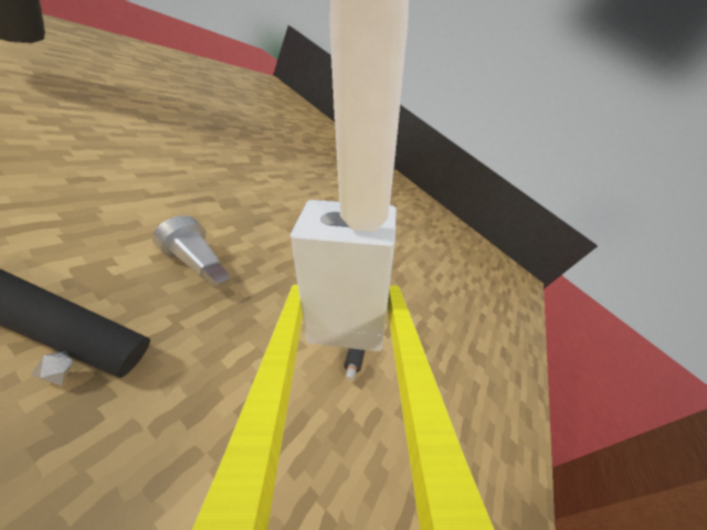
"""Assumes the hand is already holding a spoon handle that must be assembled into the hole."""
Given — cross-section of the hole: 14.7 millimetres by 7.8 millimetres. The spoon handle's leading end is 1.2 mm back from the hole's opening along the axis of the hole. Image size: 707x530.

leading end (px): (363, 227)
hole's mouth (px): (346, 219)
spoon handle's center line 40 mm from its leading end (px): (368, 36)
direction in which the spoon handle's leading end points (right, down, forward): [0.01, 0.66, 0.75]
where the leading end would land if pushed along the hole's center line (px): (363, 230)
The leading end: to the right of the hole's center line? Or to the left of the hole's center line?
right
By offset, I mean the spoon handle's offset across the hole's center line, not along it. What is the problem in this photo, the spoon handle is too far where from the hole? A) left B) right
B
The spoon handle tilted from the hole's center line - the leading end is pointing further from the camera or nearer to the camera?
further
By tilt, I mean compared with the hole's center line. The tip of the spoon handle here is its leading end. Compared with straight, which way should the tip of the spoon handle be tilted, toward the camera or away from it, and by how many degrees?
Toward the camera, 9°
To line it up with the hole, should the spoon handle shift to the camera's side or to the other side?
the other side
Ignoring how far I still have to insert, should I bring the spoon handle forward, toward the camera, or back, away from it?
I should bring it back.
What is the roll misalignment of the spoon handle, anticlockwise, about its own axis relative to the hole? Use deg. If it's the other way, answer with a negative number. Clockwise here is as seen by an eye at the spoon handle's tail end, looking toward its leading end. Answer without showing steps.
0
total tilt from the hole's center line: 9°
